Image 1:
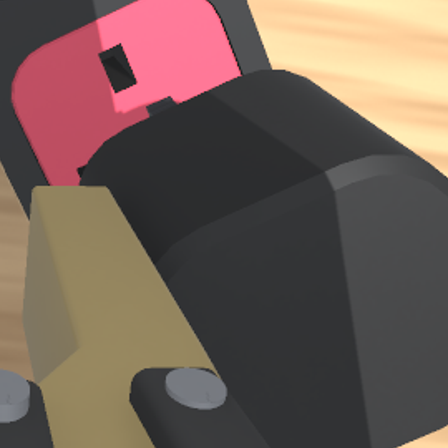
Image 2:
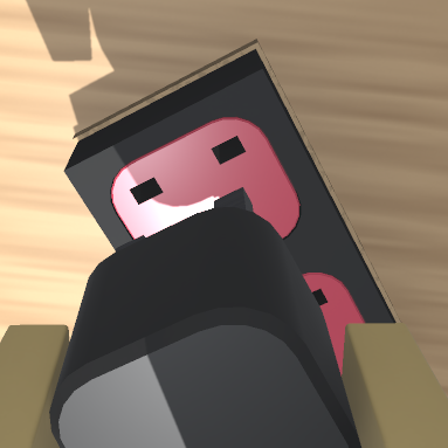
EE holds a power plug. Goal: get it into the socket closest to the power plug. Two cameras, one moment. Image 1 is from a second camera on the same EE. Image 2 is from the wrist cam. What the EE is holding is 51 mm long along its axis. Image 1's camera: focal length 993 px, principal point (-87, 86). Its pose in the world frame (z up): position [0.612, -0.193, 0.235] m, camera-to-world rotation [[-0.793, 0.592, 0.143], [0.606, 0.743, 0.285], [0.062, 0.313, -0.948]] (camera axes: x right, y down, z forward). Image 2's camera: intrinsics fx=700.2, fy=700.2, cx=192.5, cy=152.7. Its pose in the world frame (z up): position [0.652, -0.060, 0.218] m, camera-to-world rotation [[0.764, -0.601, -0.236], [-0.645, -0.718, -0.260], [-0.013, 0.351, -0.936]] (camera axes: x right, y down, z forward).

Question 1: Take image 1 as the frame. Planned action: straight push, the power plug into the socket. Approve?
Yes. It's lined up and straight, so push it straight in.
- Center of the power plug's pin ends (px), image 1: (182, 161)
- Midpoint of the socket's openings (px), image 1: (132, 103)
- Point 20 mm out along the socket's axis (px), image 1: (165, 143)
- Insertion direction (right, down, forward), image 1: [-0.06, -0.31, 0.95]
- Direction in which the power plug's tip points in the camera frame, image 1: [-0.06, -0.31, 0.95]
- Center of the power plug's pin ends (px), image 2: (205, 262)
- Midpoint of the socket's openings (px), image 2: (205, 203)
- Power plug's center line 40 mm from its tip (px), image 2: (207, 396)
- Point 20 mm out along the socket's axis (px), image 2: (206, 242)
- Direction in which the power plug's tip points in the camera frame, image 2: [0.01, -0.35, 0.94]
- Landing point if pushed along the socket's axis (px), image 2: (205, 203)
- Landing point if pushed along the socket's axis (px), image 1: (133, 103)
